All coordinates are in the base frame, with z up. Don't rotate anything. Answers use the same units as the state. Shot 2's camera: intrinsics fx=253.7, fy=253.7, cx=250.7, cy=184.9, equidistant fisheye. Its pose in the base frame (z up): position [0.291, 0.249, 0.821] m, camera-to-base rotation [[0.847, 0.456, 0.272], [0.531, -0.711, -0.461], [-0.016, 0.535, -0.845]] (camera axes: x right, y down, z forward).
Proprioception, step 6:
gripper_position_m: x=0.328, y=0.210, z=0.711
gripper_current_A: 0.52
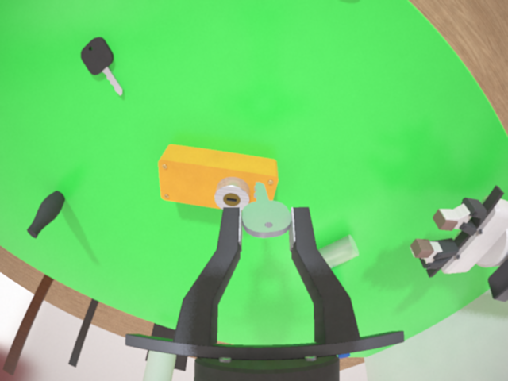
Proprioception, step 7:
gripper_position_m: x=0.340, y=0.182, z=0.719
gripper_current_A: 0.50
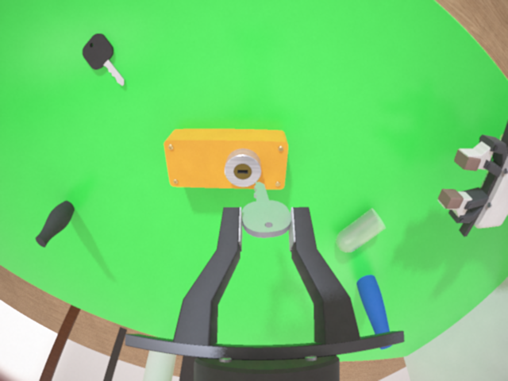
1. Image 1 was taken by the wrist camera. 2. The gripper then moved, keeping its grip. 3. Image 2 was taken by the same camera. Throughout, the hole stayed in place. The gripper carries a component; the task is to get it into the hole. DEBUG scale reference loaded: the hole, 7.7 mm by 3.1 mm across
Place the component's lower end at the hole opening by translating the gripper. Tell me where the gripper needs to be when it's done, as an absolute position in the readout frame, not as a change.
x=0.335, y=0.170, z=0.690

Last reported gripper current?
0.50 A

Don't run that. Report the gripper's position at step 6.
x=0.328, y=0.210, z=0.711
